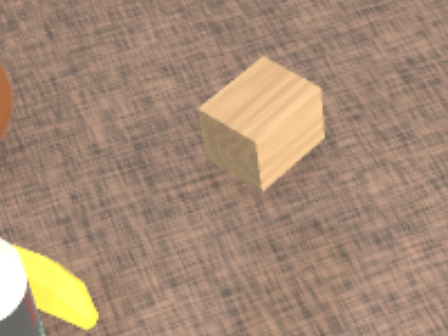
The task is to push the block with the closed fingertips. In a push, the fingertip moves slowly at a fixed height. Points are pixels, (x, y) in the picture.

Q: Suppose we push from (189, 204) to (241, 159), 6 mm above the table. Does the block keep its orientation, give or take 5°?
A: Yes.
